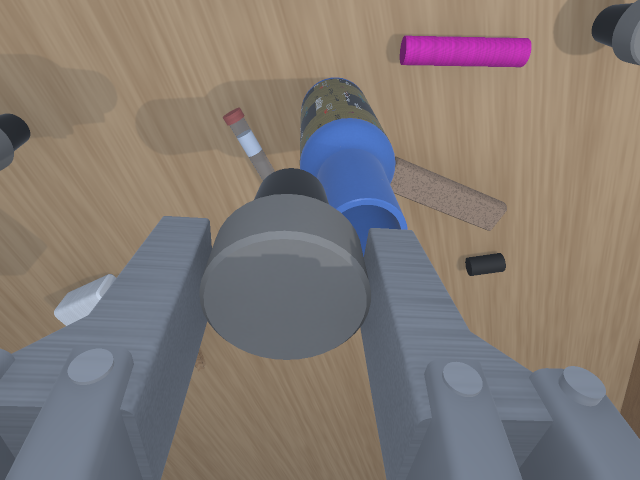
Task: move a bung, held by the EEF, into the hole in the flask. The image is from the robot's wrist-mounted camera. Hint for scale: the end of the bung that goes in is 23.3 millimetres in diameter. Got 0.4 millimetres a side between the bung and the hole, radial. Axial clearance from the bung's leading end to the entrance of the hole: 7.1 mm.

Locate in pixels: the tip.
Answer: (291, 200)
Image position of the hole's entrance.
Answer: (364, 237)
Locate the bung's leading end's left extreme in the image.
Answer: (257, 204)
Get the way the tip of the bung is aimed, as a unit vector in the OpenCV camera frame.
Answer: [-0.02, -0.54, 0.84]
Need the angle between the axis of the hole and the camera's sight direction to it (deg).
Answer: 34°
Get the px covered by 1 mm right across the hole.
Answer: 3.1
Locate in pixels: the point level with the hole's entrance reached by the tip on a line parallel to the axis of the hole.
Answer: (292, 189)
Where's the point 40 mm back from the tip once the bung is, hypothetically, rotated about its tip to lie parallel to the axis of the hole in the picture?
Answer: (286, 296)
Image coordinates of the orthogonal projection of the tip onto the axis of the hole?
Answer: (367, 250)
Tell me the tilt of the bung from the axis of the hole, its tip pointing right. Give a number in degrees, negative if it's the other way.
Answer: 0
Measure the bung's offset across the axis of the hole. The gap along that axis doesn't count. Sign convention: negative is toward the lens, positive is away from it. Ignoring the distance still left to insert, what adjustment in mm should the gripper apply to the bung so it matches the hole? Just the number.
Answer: 20.2
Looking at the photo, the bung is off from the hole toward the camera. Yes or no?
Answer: Yes
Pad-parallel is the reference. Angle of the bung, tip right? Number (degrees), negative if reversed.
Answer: 0
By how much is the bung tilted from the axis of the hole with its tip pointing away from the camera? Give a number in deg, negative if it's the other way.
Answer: 0
